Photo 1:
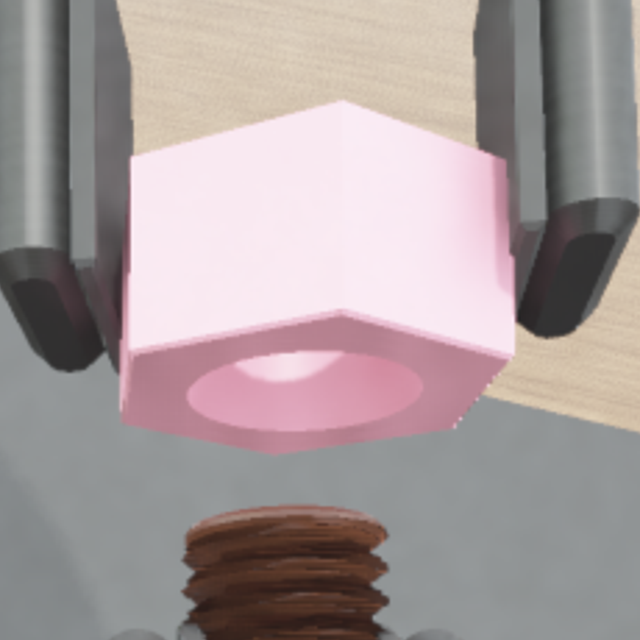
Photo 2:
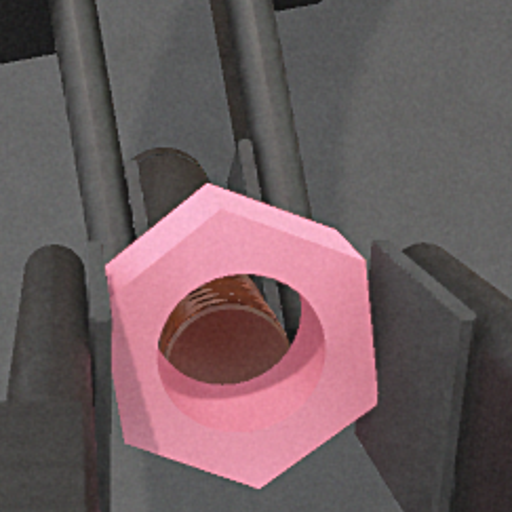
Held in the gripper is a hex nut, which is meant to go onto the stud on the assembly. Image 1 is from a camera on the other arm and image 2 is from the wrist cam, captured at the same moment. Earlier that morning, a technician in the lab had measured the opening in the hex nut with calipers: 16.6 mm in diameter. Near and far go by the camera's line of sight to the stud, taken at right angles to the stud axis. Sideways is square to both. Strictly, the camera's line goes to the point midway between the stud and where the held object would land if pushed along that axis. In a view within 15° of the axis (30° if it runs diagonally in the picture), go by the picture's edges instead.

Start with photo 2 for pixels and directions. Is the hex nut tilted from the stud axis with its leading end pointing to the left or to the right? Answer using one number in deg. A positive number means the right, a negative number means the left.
1
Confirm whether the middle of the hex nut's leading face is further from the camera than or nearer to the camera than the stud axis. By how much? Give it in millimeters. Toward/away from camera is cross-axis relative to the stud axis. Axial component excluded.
Nearer, 8.8 mm
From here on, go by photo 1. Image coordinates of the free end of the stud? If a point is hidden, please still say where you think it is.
(283, 530)
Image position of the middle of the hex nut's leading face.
(303, 394)
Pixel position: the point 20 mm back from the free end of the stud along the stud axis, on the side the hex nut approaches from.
(280, 279)
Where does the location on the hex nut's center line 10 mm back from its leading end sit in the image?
(303, 259)
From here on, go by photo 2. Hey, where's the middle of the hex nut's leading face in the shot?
(225, 314)
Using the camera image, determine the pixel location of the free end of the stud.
(228, 367)
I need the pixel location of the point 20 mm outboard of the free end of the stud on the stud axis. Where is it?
(253, 432)
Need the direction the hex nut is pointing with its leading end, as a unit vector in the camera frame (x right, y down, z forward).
[0.03, -0.34, 0.94]
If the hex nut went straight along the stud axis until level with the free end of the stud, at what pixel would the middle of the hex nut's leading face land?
(217, 295)
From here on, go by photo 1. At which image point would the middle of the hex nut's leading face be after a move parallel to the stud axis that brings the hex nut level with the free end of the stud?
(305, 498)
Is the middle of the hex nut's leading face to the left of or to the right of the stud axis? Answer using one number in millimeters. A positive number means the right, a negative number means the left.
1.6
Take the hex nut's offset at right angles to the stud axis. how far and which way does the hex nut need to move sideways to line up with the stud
1.6 mm left
